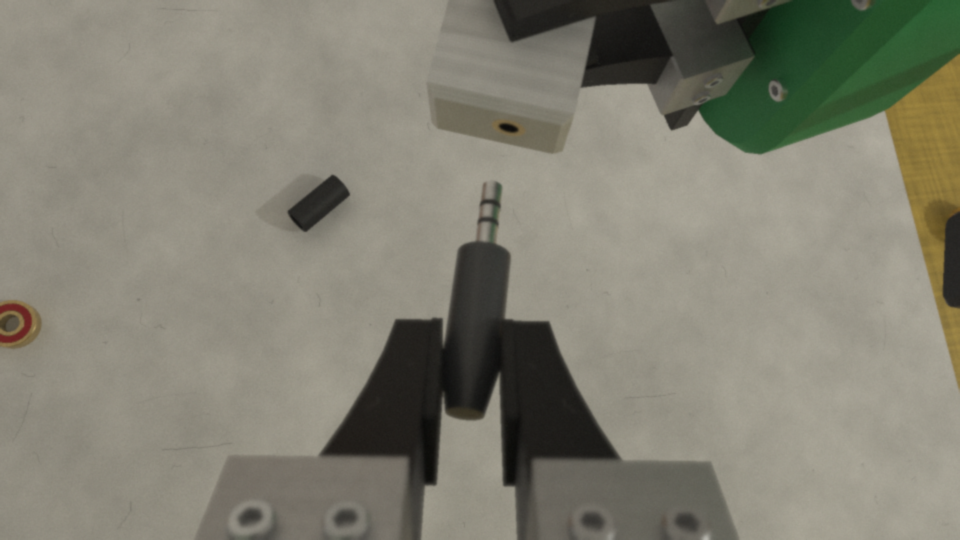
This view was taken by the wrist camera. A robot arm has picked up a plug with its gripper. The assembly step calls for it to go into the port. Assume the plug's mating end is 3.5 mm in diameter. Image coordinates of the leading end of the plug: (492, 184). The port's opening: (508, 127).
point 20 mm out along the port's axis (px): (484, 228)
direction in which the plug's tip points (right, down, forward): [0.11, -0.87, 0.48]
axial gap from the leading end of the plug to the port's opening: 15 mm
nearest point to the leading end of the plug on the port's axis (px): (491, 200)
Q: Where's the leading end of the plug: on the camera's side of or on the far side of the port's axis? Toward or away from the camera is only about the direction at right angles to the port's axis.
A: camera's side
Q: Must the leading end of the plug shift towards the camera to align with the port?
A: no
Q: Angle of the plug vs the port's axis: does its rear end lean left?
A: no
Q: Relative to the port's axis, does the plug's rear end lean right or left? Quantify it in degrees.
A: right, 5°
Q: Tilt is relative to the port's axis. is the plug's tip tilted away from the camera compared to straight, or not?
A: yes
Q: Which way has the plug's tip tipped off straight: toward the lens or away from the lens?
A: Away from the lens, by 16°.
